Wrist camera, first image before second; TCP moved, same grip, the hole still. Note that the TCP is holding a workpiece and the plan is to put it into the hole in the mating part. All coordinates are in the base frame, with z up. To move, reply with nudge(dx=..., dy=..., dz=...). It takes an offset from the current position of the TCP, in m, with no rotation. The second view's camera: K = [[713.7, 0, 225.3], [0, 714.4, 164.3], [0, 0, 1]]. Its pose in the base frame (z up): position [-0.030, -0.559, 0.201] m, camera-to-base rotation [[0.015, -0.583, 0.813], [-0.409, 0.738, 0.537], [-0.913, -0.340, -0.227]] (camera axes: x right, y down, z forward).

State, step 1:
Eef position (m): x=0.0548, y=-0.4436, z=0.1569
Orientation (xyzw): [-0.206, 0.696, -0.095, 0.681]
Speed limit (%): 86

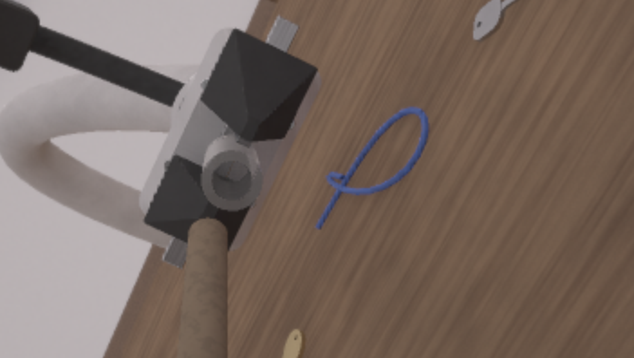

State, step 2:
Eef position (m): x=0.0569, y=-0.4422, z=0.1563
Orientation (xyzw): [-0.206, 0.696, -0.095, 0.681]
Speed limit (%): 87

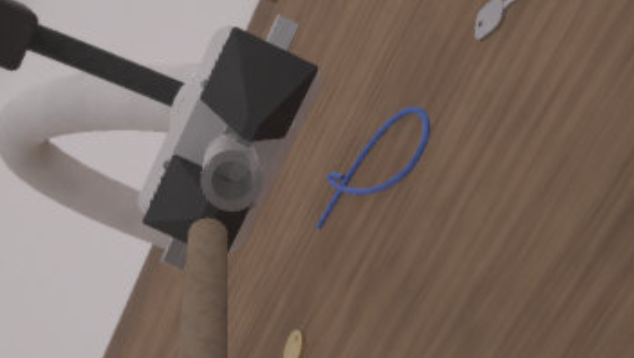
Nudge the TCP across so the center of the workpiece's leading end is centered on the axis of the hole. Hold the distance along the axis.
nudge(dx=0.0063, dy=-0.0146, dz=-0.0008)
